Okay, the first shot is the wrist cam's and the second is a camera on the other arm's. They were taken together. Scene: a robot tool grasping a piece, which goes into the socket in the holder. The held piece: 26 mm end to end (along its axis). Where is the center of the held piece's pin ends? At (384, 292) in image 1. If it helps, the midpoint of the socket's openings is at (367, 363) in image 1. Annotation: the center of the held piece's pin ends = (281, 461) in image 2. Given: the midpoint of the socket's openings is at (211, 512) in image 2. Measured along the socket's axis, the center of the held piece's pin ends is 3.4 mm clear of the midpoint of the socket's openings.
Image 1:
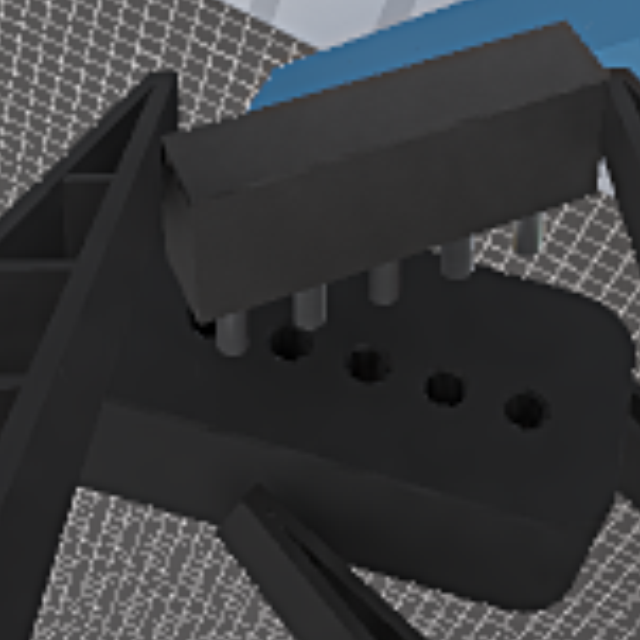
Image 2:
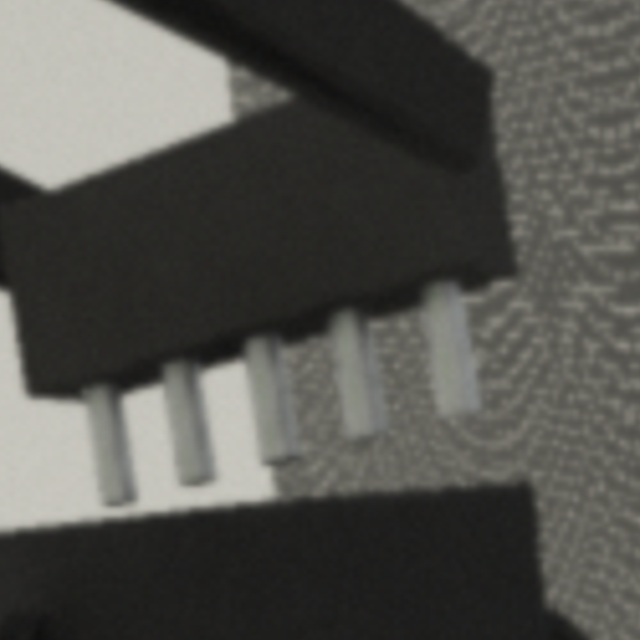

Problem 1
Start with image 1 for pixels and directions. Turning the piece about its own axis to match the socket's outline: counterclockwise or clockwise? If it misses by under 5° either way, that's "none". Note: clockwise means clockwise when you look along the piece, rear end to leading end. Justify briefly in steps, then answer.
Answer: Across its leading end, its midline runs from (218, 348) to (539, 240)
Matched to the socket, that would run from (214, 262) to (558, 323)
So it's rolled about 37° counterclockwise
Answer: Clockwise
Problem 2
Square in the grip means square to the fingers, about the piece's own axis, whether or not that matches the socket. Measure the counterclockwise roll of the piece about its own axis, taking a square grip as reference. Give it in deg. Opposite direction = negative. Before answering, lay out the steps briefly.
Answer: Across its leading end, its midline runs from (218, 348) to (539, 240)
Square in the fingers, that would run from (207, 290) to (559, 294)
So it's rolled about 24° counterclockwise
Answer: 24
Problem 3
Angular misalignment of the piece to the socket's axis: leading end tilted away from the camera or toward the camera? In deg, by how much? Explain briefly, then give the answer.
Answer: Leading end at (384, 292)
20 mm back along its center line: (388, 149)
If it were straight, that would be at (422, 157)
The difference has a component of 0.9 px away from the camera
At about 7.87 px/mm, that's 0.9 / 7.87 = 0.1 mm
Its rear end leans asin(0.1 / 20) = 0° that way
Answer: 0°
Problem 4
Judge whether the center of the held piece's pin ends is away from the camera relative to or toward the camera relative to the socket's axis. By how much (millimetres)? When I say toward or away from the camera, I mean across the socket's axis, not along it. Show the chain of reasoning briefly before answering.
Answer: Image 1: leading end at (384, 292), socket at (367, 363)
Image 2: leading end at (281, 461), socket at (211, 512)
Let g be the gap along the axis, d the offset away from image 1's camera, and s the offset to the right in image 1
s ≈ -0.4 mm
In image 1 it looks 7.1 mm out along the axis: 0.6 g + 0.8 d = 7.1
In image 2 it looks 3.4 mm out along the axis: 1.0 g + 0.01 d - 0.02 s = 3.4
Solving: g = 3.3 mm, d = 6.4 mm
Answer: Away, 6.4 mm
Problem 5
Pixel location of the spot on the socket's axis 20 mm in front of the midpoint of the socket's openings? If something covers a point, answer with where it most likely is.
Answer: (404, 232)
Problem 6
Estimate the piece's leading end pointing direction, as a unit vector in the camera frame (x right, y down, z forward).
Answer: [-0.02, 0.75, 0.66]
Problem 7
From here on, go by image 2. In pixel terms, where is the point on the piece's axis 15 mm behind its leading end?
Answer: (250, 273)
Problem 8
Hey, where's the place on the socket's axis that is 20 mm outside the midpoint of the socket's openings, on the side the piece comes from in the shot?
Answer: (181, 250)
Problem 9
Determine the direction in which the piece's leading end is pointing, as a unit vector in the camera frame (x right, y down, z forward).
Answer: [0.16, 0.99, -0.06]
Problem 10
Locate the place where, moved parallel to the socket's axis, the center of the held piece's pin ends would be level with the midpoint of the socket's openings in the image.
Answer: (285, 503)
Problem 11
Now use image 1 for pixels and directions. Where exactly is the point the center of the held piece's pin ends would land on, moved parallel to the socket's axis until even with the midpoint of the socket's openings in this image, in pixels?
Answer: (378, 313)
